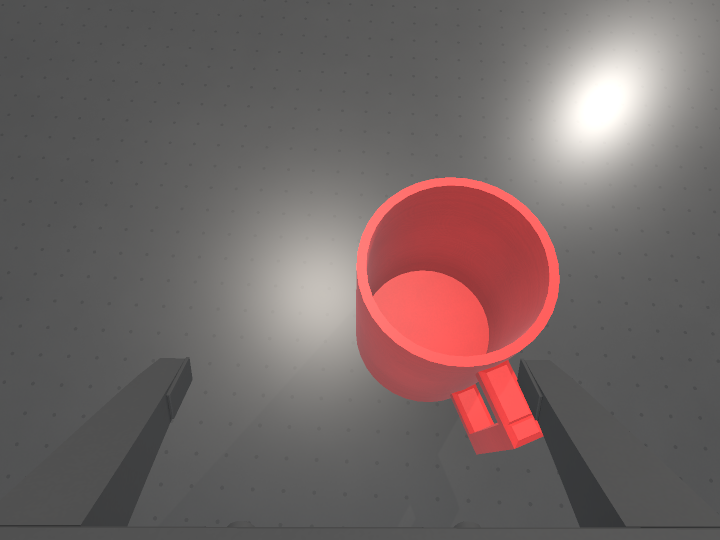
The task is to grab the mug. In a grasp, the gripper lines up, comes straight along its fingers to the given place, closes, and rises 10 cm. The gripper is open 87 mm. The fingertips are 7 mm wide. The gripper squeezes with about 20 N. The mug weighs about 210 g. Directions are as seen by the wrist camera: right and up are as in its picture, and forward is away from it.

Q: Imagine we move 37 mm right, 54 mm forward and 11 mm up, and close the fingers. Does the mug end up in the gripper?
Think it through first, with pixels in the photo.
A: Open fingertips: (339, 310) and (575, 311)
Their height above the table: 83 mm
Way in: clear.
The fingers overlap it by 20 mm from their tips.
Width at the pads: 67 mm
Once gripped, the pads press on it about 20° from head-on.
Weight: about 210 g
Center of mass: (442, 321)
The pads can hold that.
Answer: Yes.

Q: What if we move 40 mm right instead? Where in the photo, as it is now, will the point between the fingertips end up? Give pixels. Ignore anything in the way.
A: (504, 369)

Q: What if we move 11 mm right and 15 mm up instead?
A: (395, 313)

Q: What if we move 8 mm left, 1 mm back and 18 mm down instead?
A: (324, 436)

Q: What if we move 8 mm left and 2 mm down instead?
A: (324, 376)

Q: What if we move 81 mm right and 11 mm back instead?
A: (682, 376)

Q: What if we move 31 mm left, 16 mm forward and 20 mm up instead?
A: (250, 291)

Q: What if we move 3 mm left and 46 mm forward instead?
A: (347, 344)
